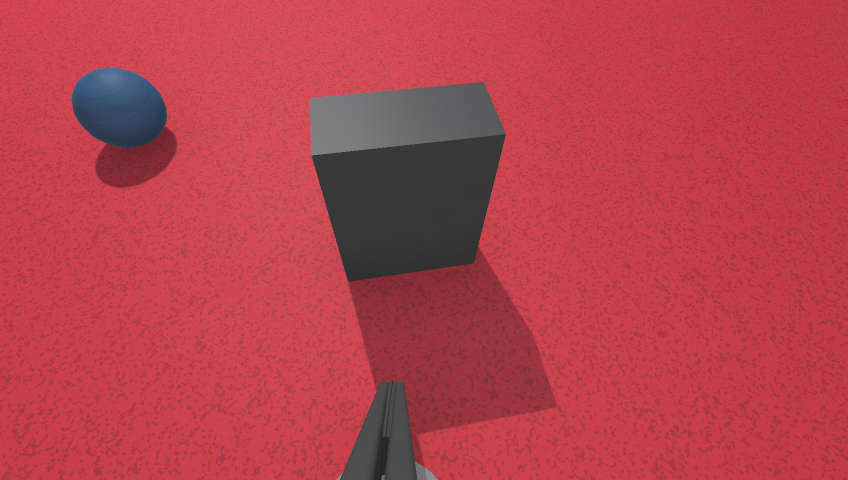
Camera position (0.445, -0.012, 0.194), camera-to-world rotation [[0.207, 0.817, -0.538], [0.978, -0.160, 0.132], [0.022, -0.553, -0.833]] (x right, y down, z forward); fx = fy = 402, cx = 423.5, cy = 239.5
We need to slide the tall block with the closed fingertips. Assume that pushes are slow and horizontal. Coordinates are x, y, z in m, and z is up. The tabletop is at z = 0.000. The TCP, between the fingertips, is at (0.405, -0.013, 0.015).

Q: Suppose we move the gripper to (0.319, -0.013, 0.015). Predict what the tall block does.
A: It slides, and turns clockwise by about 30° (seen from above).
